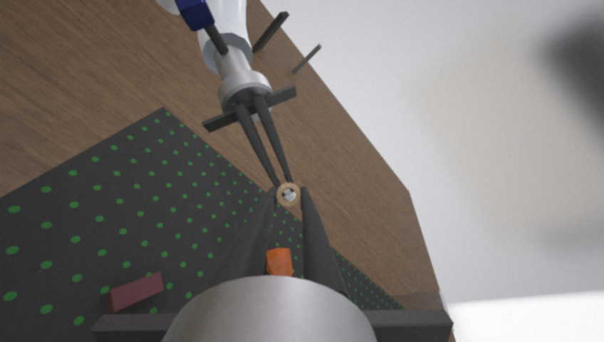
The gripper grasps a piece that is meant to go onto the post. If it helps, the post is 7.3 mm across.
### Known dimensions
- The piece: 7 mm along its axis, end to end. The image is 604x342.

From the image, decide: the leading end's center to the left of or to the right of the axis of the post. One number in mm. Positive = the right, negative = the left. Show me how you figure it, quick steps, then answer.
Leading end at (288, 195), post at (286, 190)
Gap along the axis ≈ 10.5 mm
Pushed straight on, it lands at (289, 196)
Its miss has a component of 3.1 px to the right
Scale that way ≈ 0.98 px/mm
Offset = 3.1 / 0.98 = 3.2 mm
=> 3.2
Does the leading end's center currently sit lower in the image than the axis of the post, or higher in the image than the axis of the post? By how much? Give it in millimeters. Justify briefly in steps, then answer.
Leading end at (288, 195), post at (286, 190)
Gap along the axis ≈ 10.5 mm
Pushed straight on, it lands at (289, 196)
Its miss has a component of 5.9 px toward the bottom of the picture
Scale that way ≈ 0.99 px/mm
Offset = 5.9 / 0.99 = 6.0 mm
=> lower, 6.0 mm
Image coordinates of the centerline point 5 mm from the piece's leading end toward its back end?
(288, 194)
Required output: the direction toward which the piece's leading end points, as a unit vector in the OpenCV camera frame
[0.00, 0.23, 0.97]
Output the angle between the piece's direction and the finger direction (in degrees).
32 deg
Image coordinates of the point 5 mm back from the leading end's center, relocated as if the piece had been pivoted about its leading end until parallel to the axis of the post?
(288, 194)
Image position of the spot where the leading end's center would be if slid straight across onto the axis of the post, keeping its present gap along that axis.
(285, 189)
